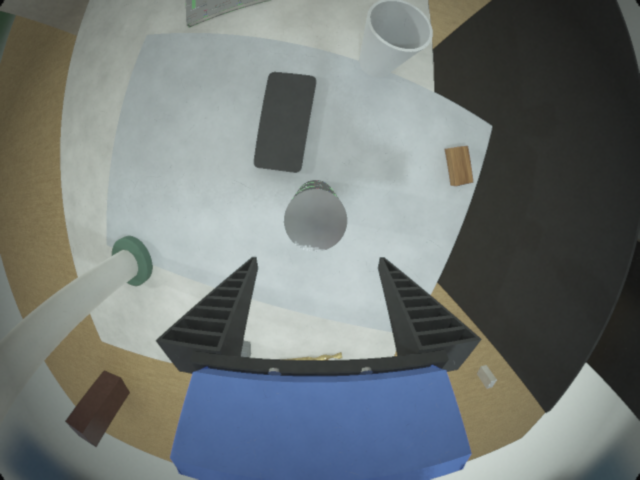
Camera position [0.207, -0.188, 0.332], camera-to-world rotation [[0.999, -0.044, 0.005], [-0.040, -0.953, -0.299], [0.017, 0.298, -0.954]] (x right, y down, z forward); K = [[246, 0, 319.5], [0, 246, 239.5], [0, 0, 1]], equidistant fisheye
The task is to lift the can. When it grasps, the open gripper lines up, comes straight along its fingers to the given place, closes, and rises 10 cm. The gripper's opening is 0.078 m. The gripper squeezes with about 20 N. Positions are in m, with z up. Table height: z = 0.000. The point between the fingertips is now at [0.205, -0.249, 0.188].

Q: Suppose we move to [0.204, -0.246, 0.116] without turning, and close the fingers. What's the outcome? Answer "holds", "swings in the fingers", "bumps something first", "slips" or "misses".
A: holds
